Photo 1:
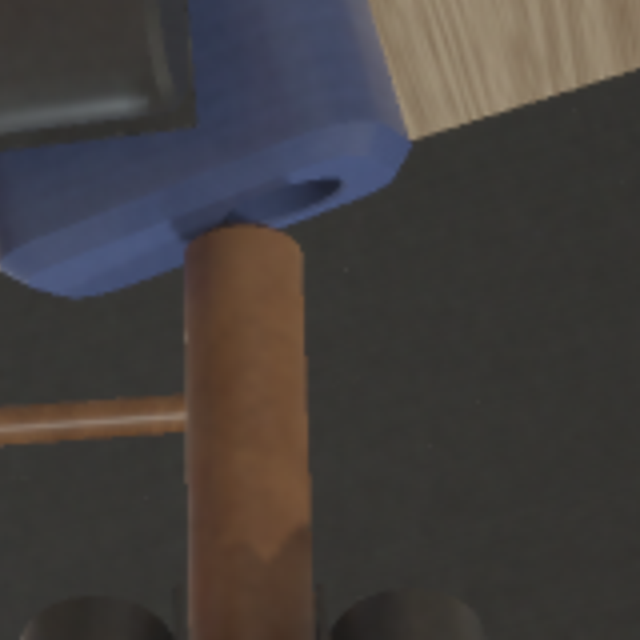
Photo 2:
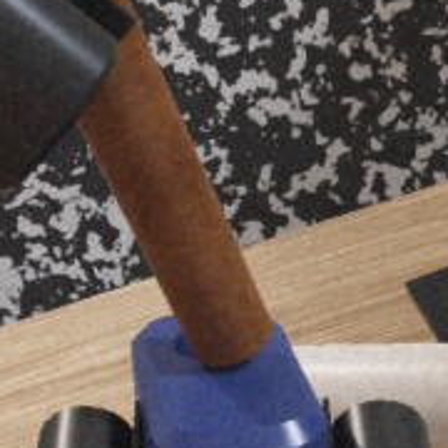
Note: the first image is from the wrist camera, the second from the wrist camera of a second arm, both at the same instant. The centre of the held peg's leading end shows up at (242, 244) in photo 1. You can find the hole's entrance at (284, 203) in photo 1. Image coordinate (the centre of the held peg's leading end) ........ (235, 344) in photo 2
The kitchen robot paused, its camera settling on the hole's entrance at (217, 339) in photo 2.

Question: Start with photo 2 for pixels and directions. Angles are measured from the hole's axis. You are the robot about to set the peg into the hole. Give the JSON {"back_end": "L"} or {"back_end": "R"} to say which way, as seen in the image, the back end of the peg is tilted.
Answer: {"back_end": "L"}
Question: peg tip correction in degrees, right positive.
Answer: -18
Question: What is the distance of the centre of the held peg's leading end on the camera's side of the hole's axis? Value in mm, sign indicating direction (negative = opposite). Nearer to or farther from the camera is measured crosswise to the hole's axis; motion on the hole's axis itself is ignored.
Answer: +4.7
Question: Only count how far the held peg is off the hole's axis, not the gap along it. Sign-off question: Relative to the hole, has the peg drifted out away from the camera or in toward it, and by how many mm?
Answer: In toward the camera, 4.7 mm
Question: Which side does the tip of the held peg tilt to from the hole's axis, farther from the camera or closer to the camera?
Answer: Farther
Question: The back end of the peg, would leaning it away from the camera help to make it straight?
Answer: Yes
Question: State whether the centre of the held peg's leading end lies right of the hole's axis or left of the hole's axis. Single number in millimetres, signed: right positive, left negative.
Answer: +2.2
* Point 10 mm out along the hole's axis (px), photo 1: (318, 318)
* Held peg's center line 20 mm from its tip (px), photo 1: (247, 462)
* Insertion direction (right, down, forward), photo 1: [-0.28, -0.96, 0.05]
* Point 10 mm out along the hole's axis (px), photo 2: (212, 263)
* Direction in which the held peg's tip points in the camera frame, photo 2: [0.37, 0.70, 0.61]
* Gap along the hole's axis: 1.5 mm
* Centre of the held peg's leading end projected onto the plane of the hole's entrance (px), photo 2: (236, 355)
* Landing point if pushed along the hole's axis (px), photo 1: (237, 226)
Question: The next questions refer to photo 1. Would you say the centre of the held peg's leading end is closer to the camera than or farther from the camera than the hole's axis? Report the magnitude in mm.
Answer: 2.8 mm farther
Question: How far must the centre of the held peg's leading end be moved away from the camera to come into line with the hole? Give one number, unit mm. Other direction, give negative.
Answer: -2.8
